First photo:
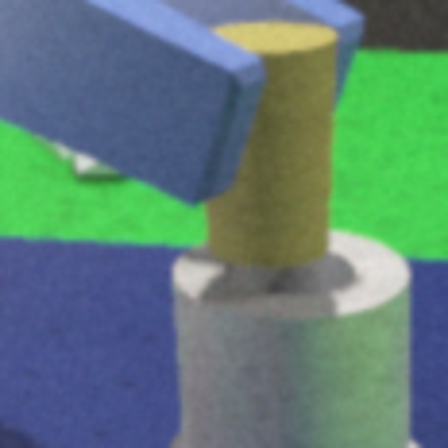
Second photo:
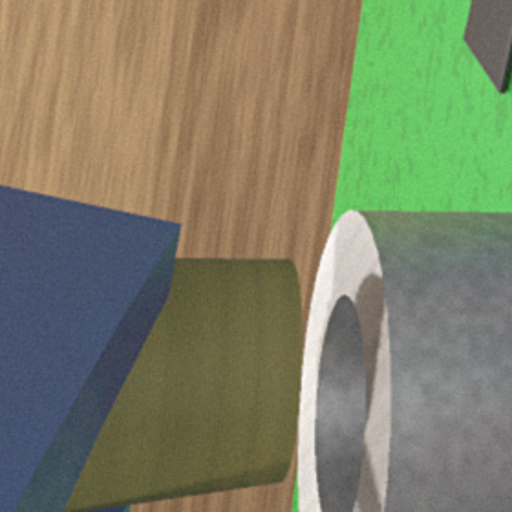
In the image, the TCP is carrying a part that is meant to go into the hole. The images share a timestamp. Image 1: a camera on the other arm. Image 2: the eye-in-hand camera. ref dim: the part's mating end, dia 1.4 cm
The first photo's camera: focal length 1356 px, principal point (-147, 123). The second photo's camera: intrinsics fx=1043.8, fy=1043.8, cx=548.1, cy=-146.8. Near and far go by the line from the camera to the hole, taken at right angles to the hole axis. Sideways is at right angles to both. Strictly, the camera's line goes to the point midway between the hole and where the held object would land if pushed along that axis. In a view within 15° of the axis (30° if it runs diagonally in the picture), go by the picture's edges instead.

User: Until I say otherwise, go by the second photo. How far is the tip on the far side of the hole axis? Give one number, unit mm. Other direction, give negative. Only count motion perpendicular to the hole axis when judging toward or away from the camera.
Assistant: -2.6
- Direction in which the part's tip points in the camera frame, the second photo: [0.92, 0.11, 0.37]
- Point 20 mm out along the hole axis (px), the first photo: (283, 104)
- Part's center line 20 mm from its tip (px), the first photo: (265, 74)
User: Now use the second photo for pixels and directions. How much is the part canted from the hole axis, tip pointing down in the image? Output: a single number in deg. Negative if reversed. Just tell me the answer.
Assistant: -1
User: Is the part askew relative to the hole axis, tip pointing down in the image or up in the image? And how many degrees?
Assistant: Up, 1°
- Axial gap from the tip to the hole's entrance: 4.3 mm
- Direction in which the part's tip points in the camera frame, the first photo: [0.10, 0.96, 0.27]
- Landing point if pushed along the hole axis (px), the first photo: (268, 281)
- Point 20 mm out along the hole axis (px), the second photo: (12, 430)
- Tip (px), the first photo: (267, 245)
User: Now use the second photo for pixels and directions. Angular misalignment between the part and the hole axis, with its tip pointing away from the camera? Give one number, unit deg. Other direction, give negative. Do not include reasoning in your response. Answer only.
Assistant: -1
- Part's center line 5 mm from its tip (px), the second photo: (204, 371)
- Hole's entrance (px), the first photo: (288, 269)
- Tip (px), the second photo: (284, 366)
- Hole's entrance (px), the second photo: (338, 410)
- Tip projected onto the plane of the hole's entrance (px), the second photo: (349, 363)
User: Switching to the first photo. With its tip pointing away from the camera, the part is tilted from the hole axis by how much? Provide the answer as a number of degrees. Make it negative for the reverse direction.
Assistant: -1
